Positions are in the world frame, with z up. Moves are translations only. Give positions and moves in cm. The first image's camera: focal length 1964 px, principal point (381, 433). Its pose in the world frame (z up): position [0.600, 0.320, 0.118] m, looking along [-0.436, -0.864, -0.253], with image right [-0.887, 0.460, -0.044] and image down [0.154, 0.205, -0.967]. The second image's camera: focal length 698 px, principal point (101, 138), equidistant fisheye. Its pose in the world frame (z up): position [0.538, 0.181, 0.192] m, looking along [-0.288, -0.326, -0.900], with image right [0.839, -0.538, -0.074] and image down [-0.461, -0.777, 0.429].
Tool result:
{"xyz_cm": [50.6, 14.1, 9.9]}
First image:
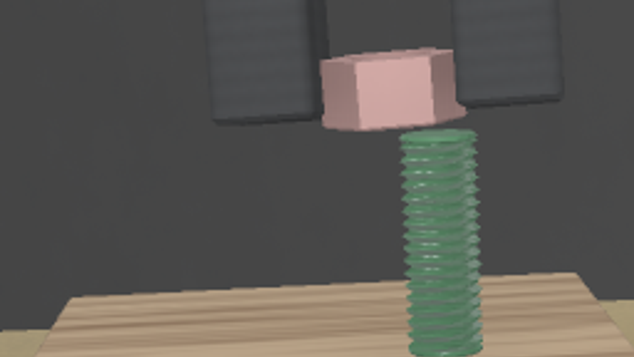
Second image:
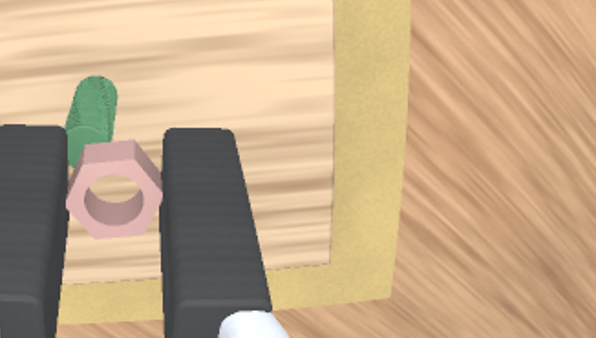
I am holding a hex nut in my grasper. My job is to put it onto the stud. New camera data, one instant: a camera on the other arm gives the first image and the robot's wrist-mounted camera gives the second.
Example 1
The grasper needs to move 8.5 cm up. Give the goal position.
[50.6, 14.1, 18.4]
